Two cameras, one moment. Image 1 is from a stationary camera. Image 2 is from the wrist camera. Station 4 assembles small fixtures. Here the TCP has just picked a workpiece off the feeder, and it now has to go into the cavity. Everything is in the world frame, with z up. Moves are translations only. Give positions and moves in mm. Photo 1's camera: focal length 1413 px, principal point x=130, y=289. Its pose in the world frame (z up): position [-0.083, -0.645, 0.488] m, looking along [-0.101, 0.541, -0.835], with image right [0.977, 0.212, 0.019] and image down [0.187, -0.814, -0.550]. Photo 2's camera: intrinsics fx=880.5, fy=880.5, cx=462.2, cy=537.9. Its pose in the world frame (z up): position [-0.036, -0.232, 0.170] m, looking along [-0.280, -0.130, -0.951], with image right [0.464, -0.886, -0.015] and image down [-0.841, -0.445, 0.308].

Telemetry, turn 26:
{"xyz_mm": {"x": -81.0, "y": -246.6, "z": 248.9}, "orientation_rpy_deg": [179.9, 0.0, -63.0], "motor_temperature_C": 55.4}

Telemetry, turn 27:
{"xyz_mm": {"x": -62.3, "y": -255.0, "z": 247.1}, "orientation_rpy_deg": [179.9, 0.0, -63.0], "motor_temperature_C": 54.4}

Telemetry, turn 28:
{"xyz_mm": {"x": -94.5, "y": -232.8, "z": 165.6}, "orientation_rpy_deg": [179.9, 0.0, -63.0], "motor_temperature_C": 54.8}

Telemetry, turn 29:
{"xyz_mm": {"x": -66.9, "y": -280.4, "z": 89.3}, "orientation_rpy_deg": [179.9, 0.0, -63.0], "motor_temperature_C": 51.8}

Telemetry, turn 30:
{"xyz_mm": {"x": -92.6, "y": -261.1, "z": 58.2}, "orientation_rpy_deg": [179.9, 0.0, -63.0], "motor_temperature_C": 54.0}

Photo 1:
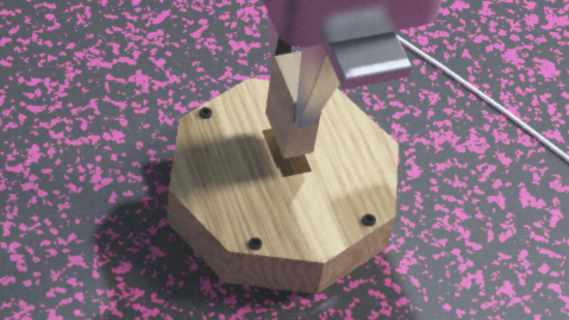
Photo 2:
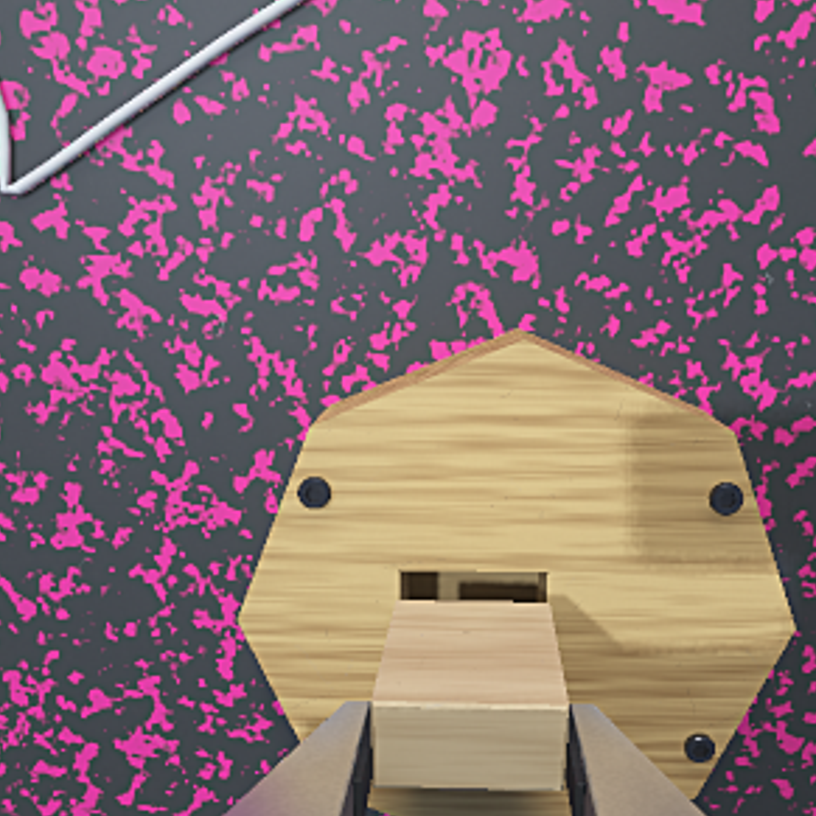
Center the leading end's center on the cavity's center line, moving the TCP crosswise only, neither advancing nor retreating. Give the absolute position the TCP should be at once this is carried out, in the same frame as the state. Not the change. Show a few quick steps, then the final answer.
Now at {"x": -92.6, "y": -261.1, "z": 58.2}
Move by {"x": 0.3, "y": 0.1, "z": 0.0}
x: -92.6 + 0.3 = -92.3
y: -261.1 + 0.1 = -261.0
z: 58.2 + 0.0 = 58.2
So: {"x": -92.3, "y": -261.0, "z": 58.2}

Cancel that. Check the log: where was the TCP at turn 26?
{"x": -81.0, "y": -246.6, "z": 248.9}
